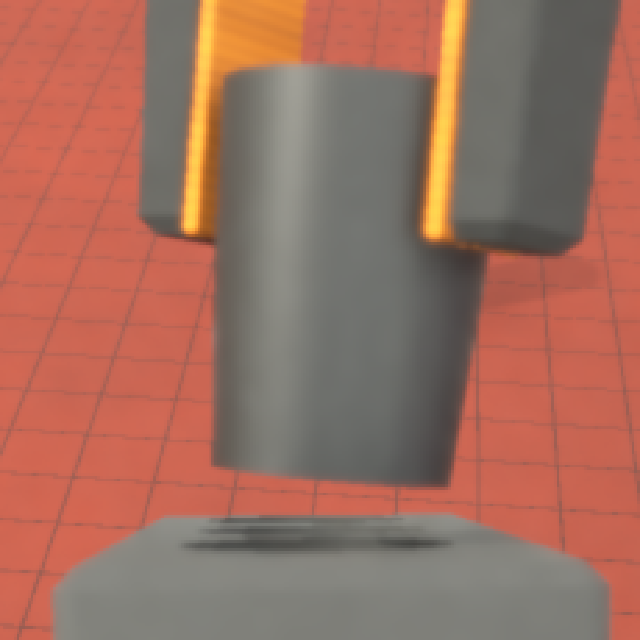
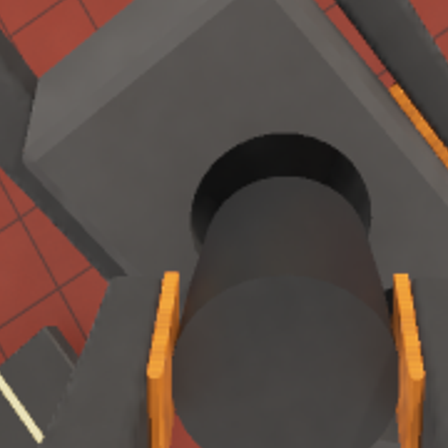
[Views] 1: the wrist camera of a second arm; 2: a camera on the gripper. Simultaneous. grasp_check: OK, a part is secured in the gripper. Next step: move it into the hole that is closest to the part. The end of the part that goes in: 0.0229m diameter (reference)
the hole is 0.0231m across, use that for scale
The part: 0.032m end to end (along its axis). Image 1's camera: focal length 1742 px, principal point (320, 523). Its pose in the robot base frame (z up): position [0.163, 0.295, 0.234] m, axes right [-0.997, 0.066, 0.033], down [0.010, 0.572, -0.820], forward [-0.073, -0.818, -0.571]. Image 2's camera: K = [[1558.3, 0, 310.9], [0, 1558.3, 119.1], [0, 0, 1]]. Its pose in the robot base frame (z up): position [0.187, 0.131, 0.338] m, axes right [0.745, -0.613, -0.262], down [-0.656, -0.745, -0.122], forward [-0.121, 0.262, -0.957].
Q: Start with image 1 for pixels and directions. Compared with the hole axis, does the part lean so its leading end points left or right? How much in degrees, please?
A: left, 6°
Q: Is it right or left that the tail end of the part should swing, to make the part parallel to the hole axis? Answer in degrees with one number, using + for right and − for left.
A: -6
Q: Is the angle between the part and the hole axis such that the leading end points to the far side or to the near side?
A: far side
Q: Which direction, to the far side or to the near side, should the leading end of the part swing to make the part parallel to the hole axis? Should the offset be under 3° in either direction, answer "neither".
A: neither
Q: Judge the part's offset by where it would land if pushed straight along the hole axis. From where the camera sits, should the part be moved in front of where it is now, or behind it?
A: in front
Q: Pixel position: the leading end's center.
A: (330, 476)
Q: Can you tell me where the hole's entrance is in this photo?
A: (316, 544)
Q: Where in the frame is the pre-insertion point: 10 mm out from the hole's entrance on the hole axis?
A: (315, 425)
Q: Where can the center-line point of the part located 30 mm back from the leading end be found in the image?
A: (363, 121)
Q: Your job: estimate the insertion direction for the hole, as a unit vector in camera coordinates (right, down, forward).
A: [0.01, 1.00, 0.04]
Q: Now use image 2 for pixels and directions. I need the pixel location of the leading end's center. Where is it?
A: (286, 252)
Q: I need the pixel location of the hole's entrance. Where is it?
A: (281, 219)
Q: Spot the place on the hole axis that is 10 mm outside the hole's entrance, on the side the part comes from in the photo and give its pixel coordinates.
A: (288, 249)
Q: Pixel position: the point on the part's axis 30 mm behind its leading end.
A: (285, 369)
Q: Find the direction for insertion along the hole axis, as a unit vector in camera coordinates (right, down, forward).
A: [-0.11, -0.30, 0.95]
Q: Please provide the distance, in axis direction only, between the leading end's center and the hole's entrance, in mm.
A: 5.7 mm
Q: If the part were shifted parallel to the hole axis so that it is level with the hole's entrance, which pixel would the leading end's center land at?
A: (282, 235)
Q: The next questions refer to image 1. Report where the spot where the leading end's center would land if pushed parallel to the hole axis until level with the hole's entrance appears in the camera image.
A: (331, 542)
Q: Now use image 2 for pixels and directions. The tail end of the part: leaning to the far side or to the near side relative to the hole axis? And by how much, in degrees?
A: far side, 1°
